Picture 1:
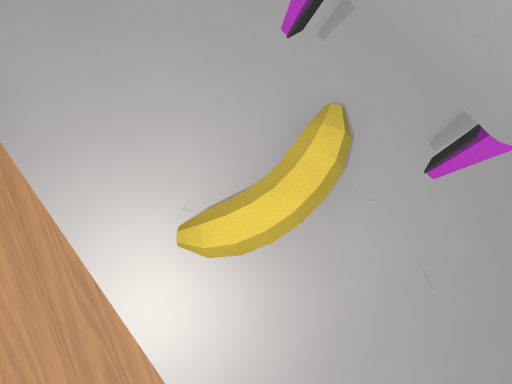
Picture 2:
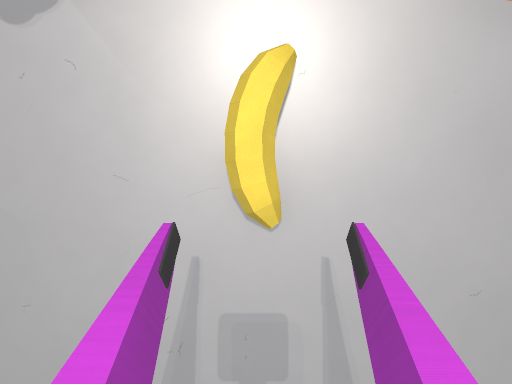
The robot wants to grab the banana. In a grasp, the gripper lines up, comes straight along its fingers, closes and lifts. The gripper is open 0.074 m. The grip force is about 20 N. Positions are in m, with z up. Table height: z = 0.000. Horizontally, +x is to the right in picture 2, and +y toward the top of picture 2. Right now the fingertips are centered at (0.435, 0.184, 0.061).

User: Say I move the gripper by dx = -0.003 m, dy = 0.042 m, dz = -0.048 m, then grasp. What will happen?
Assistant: It's held firmly, and lifts cleanly.
